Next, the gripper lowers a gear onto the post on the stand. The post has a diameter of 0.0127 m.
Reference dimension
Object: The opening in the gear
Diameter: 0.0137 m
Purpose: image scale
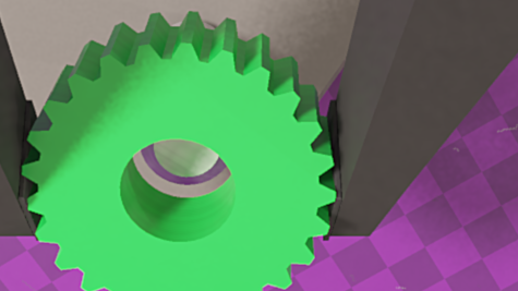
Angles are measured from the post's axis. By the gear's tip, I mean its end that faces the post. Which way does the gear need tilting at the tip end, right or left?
Left

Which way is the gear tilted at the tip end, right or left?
Right

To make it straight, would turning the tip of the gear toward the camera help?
No

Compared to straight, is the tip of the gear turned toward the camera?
Yes
